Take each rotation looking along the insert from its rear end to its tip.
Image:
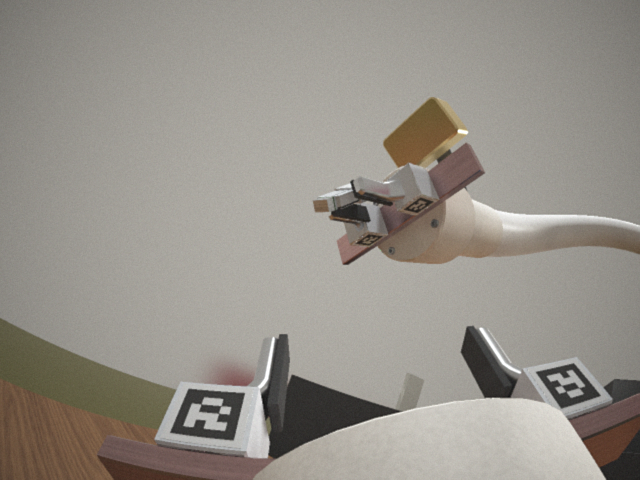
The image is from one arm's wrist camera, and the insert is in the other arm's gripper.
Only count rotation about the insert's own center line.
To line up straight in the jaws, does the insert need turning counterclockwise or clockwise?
Clockwise

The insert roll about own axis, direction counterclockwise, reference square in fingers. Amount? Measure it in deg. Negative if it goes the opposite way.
30

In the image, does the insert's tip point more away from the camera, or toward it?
Toward
